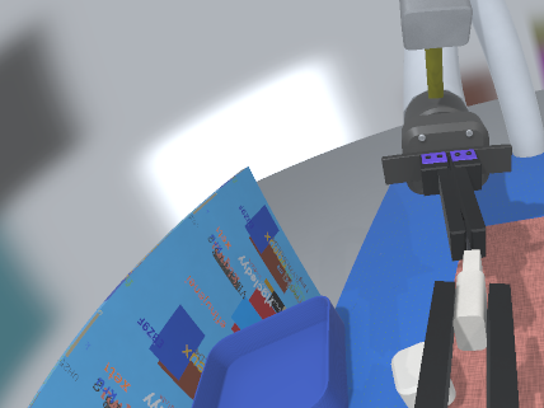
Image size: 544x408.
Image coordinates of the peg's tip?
[468, 251]

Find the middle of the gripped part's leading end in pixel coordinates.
[473, 261]

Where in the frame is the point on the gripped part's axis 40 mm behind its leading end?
[470, 321]

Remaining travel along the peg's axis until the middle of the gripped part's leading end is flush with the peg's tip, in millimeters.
13.5 mm

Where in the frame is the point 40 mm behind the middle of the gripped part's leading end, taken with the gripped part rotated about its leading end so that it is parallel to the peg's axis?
[482, 310]

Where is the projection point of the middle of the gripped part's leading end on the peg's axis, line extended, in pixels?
[471, 264]

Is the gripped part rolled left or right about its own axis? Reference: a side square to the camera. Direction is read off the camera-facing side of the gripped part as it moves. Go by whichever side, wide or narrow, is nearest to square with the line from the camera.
Left

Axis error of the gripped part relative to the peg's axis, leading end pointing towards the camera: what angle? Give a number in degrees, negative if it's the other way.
6.3

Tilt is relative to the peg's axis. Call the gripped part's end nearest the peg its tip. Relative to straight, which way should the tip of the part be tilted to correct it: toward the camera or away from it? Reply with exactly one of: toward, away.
away

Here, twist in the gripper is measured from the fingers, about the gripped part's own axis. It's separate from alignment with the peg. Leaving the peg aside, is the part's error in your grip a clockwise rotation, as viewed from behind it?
No

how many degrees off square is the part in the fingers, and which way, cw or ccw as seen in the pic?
8.3° ccw
